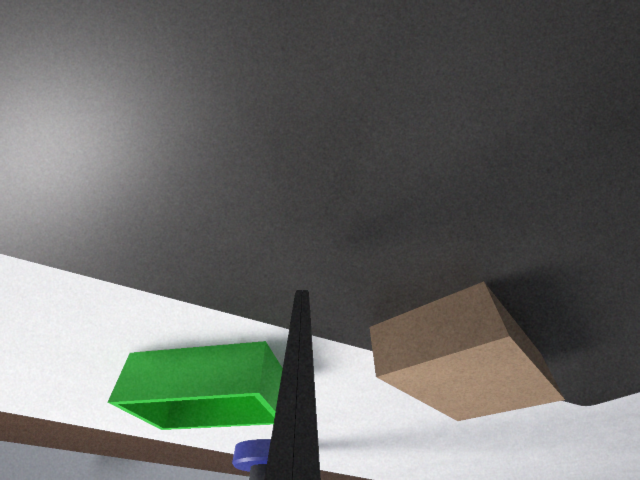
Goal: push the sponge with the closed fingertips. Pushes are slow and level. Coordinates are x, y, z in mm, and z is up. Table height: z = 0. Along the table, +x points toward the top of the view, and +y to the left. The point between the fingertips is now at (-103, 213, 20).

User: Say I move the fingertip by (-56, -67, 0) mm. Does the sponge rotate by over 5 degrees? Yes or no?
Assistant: No

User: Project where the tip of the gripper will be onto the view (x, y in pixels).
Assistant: (432, 354)

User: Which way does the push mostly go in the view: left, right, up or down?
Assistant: right

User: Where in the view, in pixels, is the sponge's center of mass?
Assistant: (468, 363)

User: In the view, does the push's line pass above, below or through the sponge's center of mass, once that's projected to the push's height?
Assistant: Through it
